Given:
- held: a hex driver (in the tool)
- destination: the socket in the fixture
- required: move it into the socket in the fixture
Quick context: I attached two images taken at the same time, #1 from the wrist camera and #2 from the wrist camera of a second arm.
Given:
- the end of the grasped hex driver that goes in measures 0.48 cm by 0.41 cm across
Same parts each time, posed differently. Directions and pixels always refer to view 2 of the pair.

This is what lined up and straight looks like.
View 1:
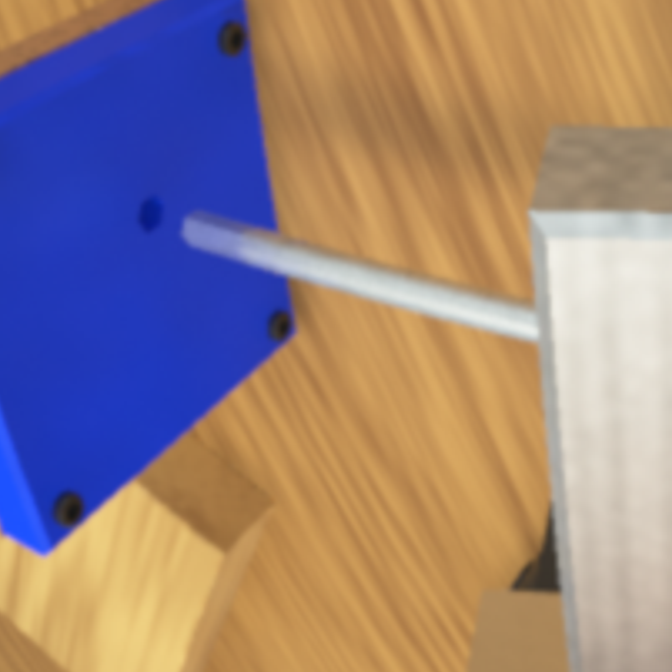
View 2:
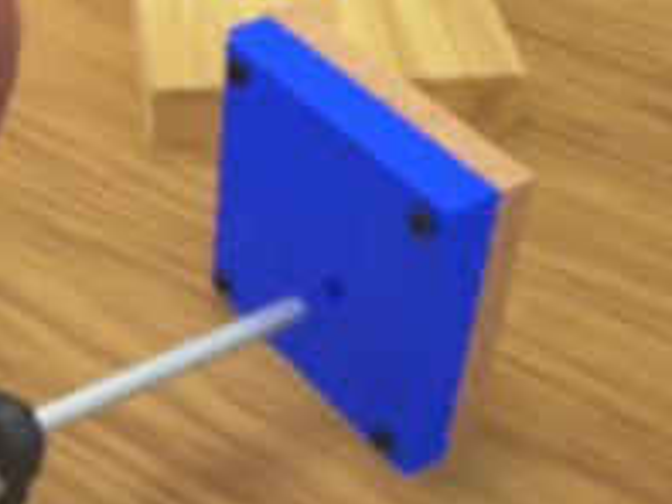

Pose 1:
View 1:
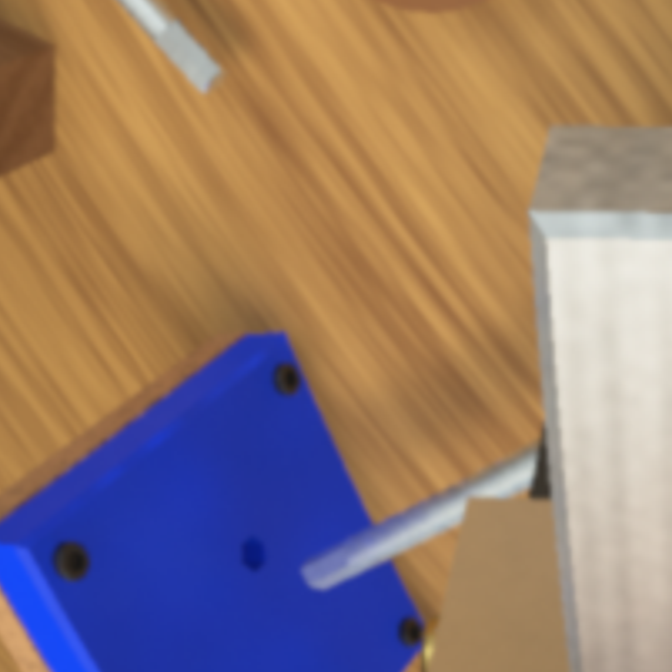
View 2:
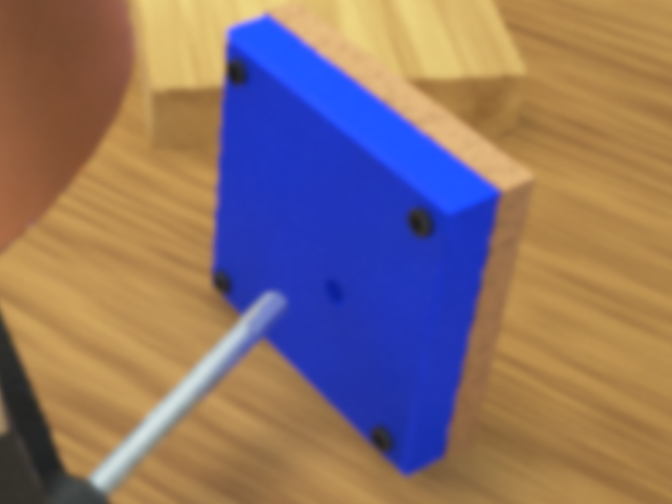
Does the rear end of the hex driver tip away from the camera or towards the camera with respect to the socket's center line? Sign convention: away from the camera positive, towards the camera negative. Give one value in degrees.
-11

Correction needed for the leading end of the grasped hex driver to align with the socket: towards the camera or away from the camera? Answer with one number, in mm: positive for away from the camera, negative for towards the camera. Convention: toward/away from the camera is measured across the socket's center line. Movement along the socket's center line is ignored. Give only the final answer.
-1.8
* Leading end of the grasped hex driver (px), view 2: (278, 301)
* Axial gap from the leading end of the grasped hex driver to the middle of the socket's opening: 9.9 mm

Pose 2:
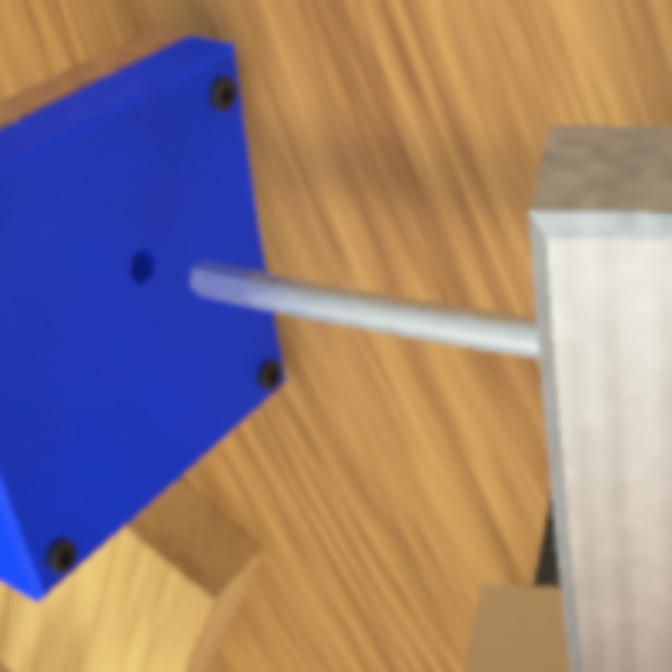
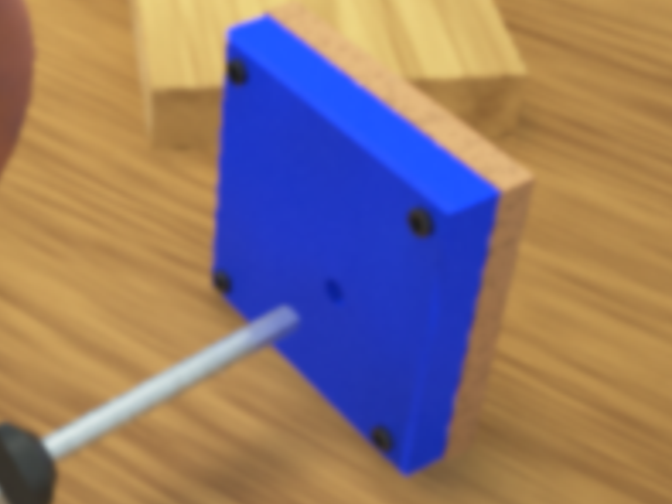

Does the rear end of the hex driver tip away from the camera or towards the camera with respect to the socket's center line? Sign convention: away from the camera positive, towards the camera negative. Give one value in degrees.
-3

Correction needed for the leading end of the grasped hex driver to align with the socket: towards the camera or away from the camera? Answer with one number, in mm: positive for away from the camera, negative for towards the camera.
-1.1
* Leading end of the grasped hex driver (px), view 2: (290, 317)
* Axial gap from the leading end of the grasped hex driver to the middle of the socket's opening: 9.3 mm

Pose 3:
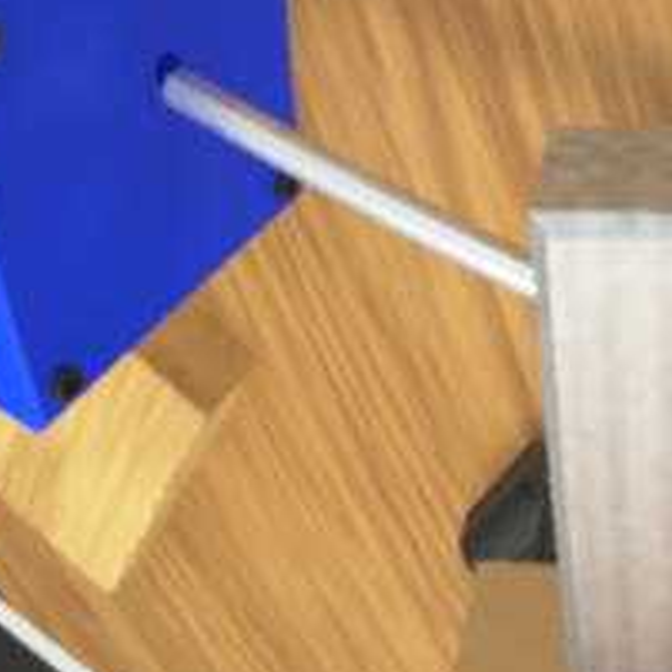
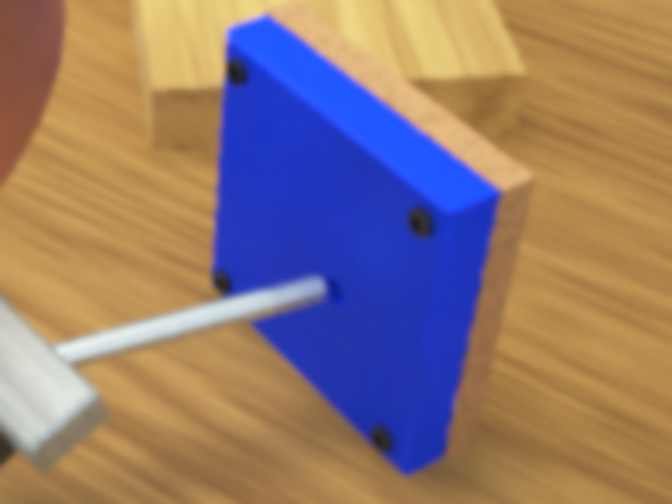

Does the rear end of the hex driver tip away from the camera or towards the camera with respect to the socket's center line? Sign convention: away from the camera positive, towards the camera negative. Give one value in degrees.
7

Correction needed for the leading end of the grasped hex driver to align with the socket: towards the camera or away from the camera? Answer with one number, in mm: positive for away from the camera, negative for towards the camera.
3.4
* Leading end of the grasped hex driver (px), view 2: (321, 287)
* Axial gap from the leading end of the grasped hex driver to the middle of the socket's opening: 4.0 mm

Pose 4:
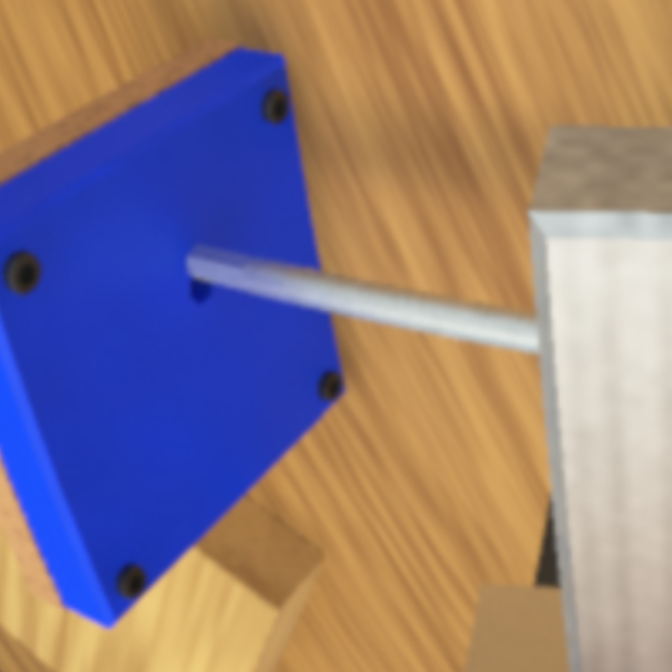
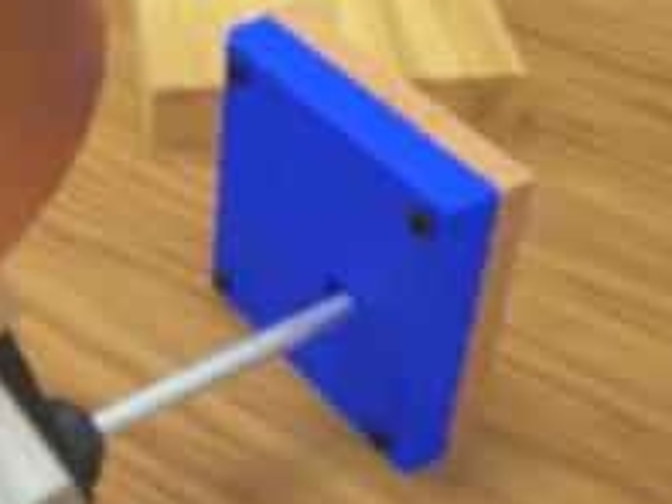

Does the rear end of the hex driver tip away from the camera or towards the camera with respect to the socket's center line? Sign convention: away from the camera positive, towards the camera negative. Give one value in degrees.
-1

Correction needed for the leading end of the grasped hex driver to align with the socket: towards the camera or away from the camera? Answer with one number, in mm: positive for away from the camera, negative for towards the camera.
3.1
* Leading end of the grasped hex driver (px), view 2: (347, 305)
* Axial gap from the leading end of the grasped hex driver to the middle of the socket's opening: 0.6 mm

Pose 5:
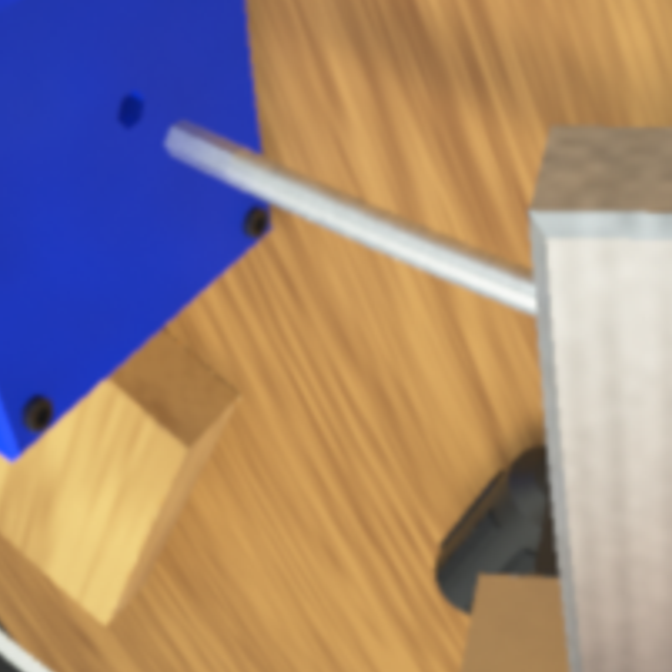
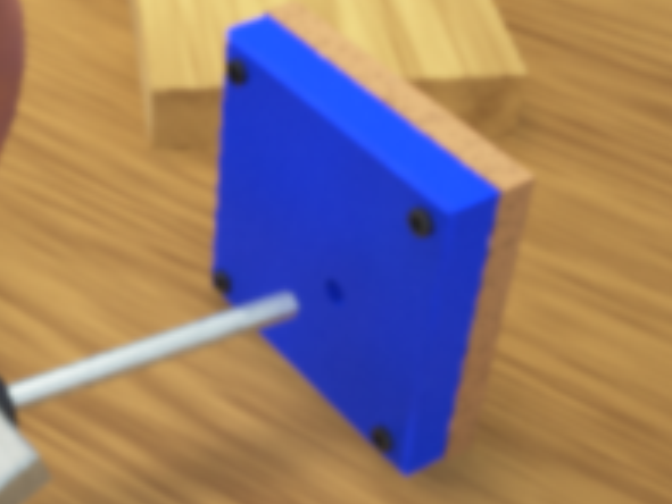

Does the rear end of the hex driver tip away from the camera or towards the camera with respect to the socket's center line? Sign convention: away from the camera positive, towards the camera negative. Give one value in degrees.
4

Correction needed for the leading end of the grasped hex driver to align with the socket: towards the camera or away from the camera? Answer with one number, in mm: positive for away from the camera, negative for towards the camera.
1.2
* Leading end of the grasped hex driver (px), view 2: (292, 303)
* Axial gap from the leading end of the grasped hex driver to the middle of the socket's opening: 9.2 mm
